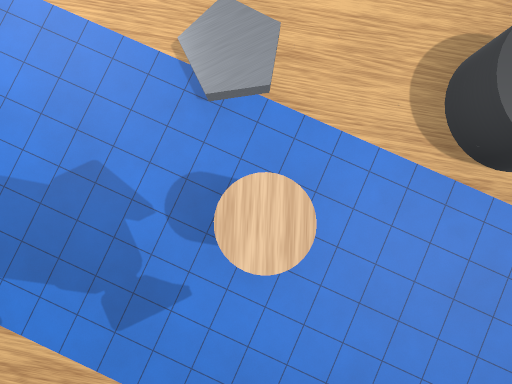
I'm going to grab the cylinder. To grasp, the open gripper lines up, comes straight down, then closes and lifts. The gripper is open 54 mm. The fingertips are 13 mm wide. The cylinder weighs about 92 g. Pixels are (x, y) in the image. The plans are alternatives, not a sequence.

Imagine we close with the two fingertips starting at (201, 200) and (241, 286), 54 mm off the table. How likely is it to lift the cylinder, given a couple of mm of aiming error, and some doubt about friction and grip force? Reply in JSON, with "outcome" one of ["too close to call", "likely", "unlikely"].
{"outcome": "unlikely"}

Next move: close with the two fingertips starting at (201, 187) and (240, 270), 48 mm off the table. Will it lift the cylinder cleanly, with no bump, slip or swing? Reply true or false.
false
